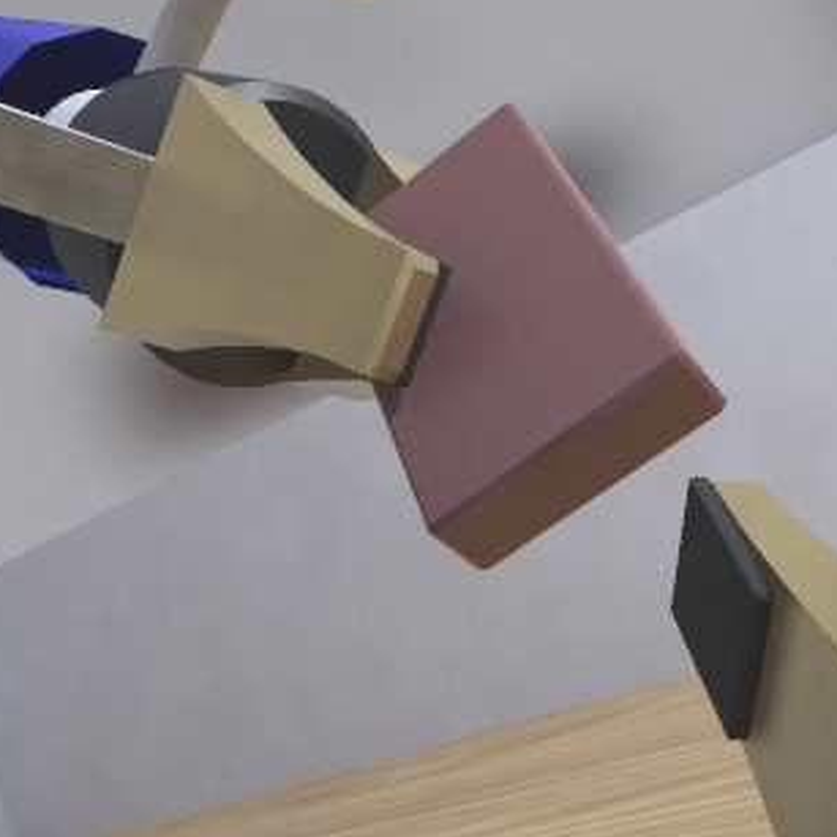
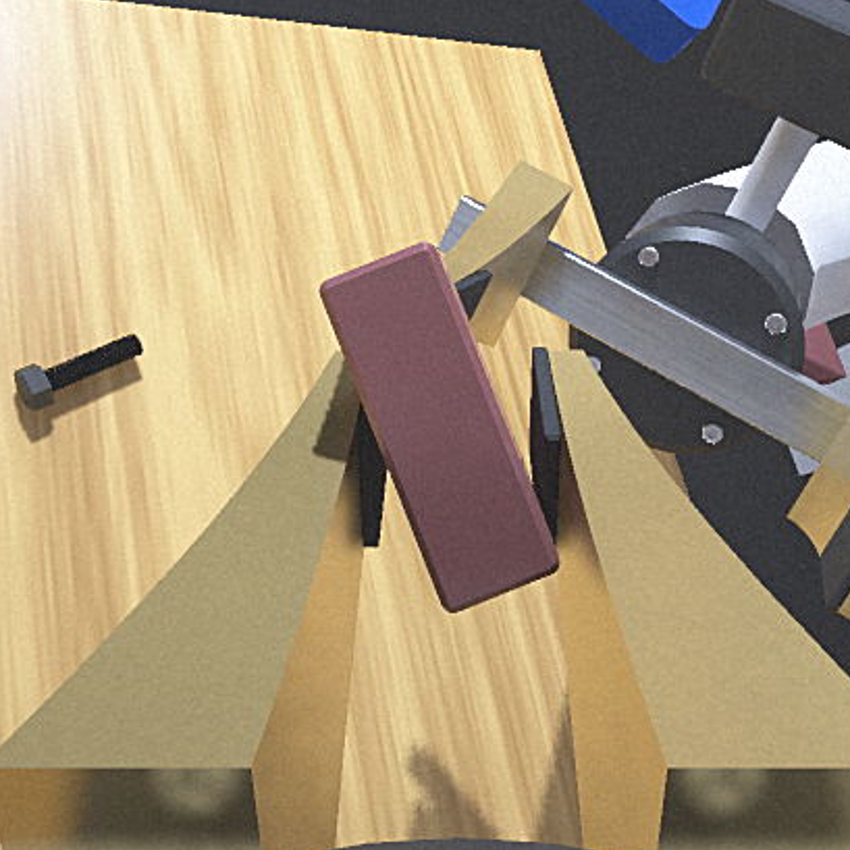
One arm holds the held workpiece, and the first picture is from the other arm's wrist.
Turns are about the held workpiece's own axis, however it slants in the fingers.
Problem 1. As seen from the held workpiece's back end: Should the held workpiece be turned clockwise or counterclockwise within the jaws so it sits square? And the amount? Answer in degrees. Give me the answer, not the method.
22 degrees clockwise

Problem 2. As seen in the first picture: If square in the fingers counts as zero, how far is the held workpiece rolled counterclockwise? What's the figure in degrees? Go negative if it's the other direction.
-22

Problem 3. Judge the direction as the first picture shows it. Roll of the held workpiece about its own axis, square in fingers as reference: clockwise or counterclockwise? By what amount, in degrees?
22 degrees clockwise
